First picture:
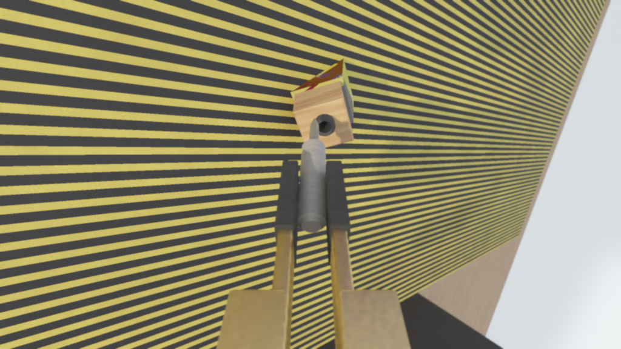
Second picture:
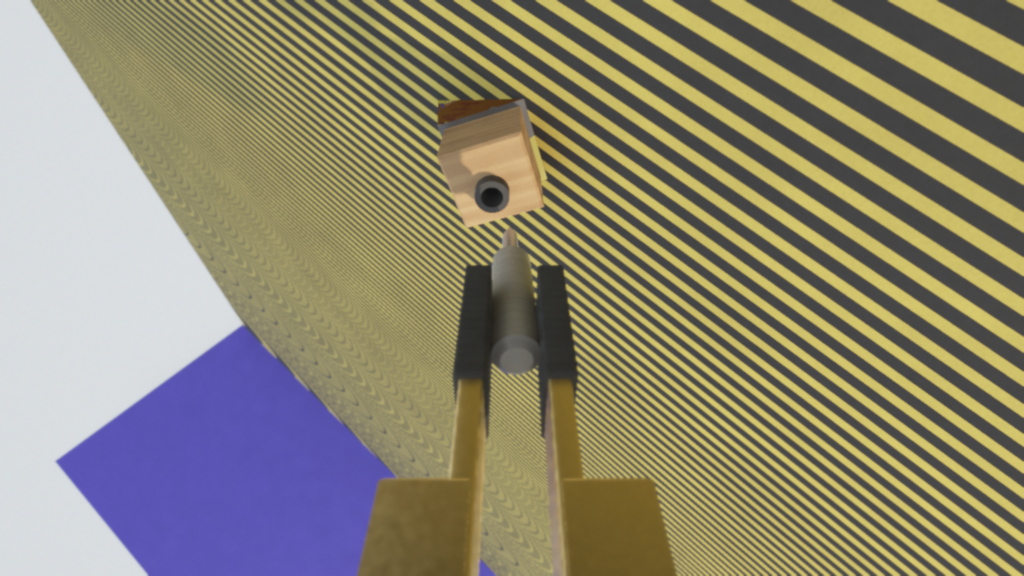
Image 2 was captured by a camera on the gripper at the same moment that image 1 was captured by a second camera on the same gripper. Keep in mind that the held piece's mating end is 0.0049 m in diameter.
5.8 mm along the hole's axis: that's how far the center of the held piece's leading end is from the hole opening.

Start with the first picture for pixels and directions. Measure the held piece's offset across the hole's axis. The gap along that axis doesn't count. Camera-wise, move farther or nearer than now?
Farther

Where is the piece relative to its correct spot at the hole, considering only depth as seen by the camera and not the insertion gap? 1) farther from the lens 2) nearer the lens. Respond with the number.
2

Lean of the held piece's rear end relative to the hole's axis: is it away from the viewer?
yes

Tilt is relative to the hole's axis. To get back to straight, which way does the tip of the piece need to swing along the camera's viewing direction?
Away from the camera

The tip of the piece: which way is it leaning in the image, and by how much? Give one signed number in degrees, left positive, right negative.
-2°

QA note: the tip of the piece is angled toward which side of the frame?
Right
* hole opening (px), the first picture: (324, 127)
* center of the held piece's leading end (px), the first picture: (314, 118)
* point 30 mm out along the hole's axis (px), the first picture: (326, 156)
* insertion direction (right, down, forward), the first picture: [0.00, -0.61, 0.79]
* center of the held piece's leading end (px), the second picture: (509, 227)
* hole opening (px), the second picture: (491, 197)
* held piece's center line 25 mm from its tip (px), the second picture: (511, 261)
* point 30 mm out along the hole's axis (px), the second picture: (488, 245)
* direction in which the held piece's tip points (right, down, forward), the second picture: [-0.03, -0.51, 0.86]
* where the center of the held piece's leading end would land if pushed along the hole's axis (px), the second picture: (509, 219)
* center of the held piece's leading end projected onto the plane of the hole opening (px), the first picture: (314, 113)

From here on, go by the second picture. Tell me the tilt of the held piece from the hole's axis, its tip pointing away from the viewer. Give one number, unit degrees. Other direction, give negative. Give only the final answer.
7

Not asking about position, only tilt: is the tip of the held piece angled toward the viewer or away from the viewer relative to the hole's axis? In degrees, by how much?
7° away
